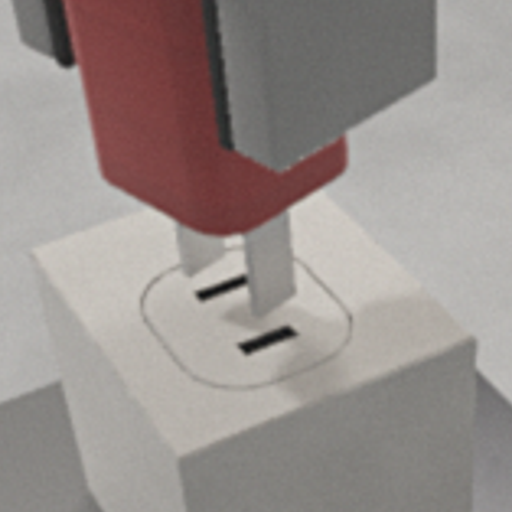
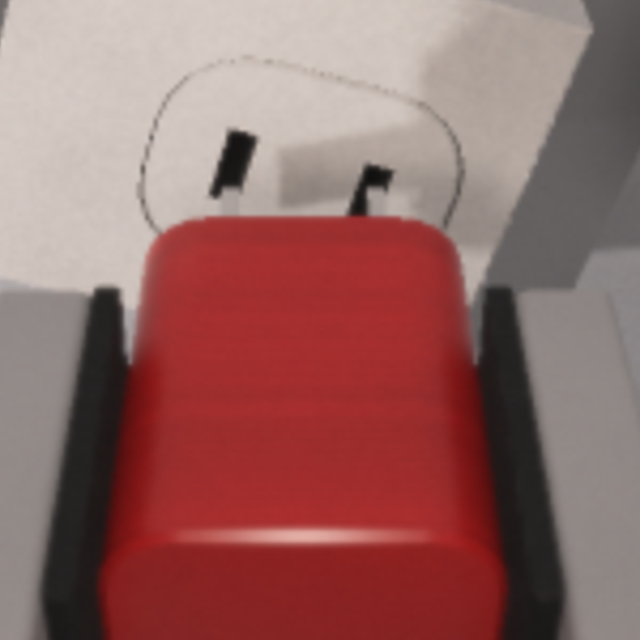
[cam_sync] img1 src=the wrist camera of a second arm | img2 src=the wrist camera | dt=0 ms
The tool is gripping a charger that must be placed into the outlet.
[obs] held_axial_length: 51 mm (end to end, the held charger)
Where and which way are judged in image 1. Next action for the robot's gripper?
Twist the charger 16.6 degrees clockwise, as seen from its rear end. Then push it straight in.
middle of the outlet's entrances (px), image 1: (244, 313)
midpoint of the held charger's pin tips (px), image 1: (239, 286)
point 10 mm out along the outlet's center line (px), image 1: (236, 248)
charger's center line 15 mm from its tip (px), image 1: (225, 183)
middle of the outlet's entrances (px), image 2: (300, 183)
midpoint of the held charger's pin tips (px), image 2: (302, 215)
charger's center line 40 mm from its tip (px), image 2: (302, 535)
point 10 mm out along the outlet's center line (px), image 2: (300, 245)
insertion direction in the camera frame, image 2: [0.00, -0.57, 0.82]
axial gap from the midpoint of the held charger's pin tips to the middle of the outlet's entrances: 4.5 mm
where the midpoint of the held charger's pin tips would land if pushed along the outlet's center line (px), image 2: (302, 188)
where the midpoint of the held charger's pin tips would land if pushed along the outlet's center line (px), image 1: (242, 315)
